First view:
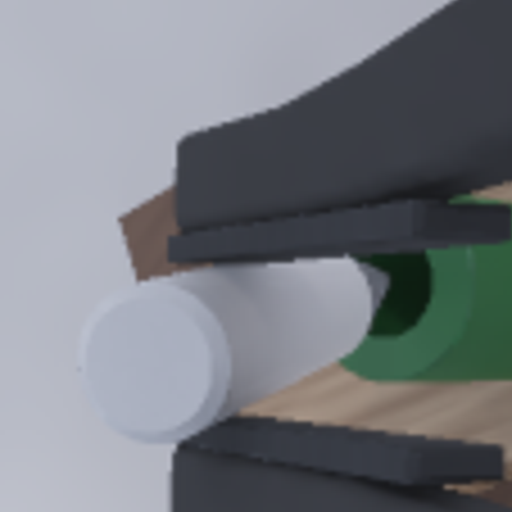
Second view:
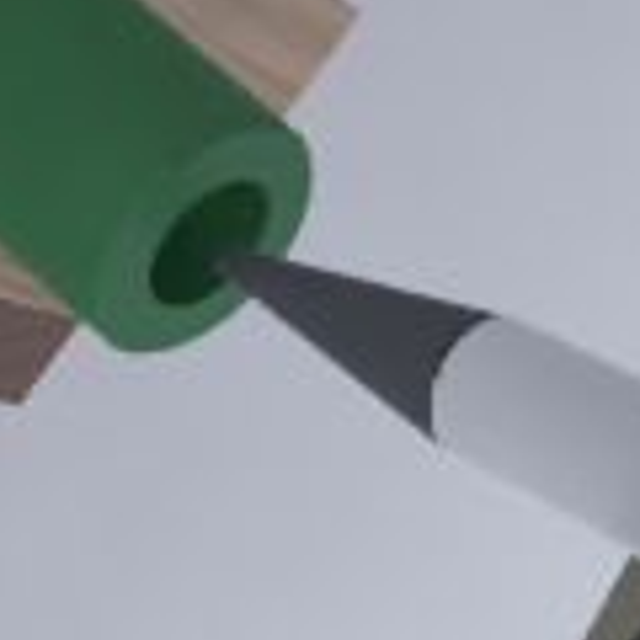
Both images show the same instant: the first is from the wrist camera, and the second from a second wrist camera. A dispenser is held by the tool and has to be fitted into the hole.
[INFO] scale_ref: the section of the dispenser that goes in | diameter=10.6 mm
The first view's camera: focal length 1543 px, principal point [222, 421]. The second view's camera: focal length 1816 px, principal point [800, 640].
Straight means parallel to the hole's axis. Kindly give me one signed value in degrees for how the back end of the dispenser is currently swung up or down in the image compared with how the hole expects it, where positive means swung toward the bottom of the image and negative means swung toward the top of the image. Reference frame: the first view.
+5°
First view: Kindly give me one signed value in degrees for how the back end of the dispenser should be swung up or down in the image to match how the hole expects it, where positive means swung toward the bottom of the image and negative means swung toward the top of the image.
-5°
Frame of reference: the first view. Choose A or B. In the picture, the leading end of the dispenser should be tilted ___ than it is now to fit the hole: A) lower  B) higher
A
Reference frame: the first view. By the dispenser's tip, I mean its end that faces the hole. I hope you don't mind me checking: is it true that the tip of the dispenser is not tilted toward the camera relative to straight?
Yes
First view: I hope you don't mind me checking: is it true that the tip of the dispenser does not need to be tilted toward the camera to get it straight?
No
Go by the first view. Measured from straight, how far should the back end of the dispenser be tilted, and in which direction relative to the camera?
21°, away from the camera
